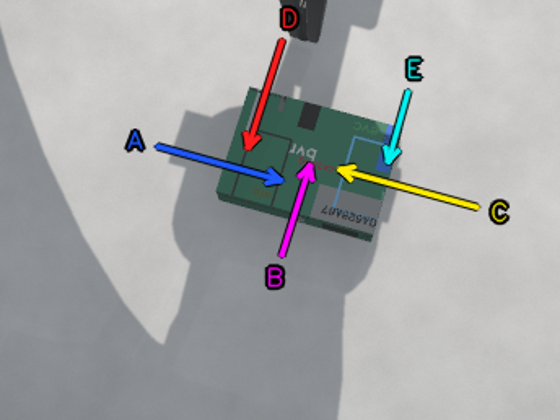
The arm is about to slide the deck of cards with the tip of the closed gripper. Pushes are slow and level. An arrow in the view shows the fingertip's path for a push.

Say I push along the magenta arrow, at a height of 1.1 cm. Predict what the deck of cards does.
It slides along with almost no turn.
